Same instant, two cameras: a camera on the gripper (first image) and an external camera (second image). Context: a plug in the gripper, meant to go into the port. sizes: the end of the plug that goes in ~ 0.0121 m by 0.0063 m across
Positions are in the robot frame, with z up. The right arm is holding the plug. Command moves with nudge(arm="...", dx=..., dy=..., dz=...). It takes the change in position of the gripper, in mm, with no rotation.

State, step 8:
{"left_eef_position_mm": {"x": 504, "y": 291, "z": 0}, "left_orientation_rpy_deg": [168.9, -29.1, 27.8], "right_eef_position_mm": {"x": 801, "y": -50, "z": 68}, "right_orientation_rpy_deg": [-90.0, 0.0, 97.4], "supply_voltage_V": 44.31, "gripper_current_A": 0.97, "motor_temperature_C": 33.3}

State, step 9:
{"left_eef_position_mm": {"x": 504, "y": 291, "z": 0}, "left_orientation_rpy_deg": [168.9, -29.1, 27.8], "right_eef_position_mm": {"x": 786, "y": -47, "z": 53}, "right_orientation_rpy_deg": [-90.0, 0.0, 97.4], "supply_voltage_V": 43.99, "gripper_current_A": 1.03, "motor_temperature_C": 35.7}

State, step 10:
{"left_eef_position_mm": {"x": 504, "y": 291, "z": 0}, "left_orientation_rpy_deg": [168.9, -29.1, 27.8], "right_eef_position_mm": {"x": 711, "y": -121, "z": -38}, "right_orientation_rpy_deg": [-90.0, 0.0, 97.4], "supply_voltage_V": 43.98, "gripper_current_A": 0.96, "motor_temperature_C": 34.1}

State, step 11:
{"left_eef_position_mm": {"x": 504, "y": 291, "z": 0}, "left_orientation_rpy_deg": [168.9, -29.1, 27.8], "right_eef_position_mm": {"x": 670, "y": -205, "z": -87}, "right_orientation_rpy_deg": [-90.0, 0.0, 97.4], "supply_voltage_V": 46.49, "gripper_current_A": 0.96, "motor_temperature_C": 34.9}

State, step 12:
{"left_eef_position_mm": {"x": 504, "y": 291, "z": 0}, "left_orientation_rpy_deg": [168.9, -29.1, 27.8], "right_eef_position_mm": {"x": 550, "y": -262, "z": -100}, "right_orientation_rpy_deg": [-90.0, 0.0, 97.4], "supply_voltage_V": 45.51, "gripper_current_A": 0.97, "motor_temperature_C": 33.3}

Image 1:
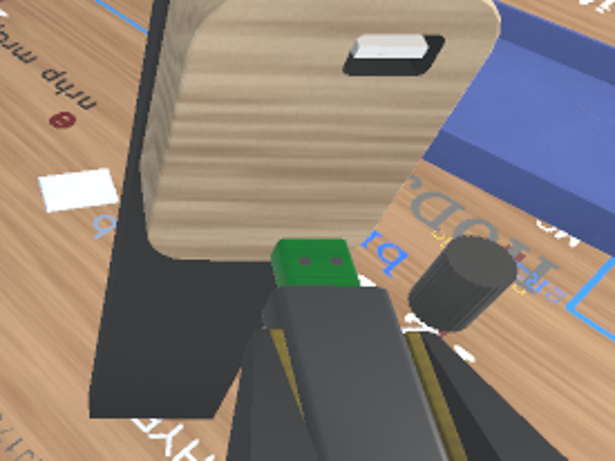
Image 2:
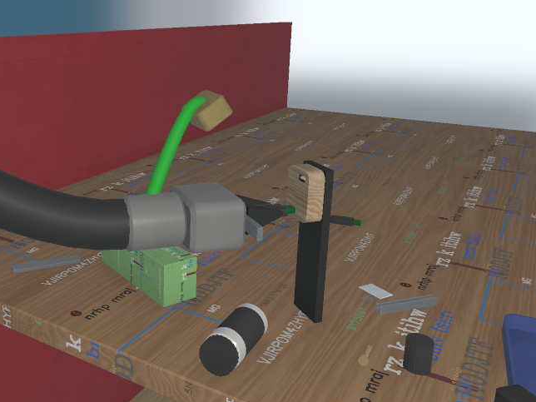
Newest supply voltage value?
45.51 V
